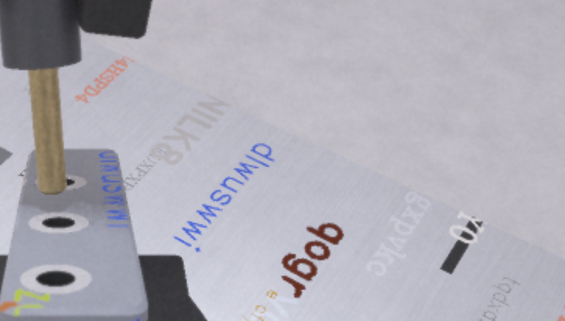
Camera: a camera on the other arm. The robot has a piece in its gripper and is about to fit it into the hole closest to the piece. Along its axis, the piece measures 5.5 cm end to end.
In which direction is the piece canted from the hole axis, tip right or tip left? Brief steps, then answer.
Tip at (52,191)
20 mm back along its center line: (41,46)
If it were straight, that would be at (51,45)
The difference has a component of 10.4 px left
At about 7.68 px/mm, that's 10.4 / 7.68 = 1.4 mm
Its tail end leans asin(1.4 / 20) = 4° that way, so its tip points right
=> Right
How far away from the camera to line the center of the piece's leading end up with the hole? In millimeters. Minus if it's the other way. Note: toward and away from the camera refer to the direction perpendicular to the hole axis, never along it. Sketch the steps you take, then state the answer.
Tip at (52,191), hole at (58,222)
Gap along the axis ≈ 2.8 mm
Pushed straight in, it lands at (53,210)
Its miss has a component of 12.5 px away from the camera
Scale that way ≈ 2.42 px/mm
Offset = 12.5 / 2.42 = 5.2 mm
=> -5.2
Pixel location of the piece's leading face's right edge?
(62,191)
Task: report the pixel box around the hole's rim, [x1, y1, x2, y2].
[41, 217, 75, 228]
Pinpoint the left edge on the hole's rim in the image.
(41,223)
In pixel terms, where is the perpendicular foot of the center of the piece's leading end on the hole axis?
(58,203)
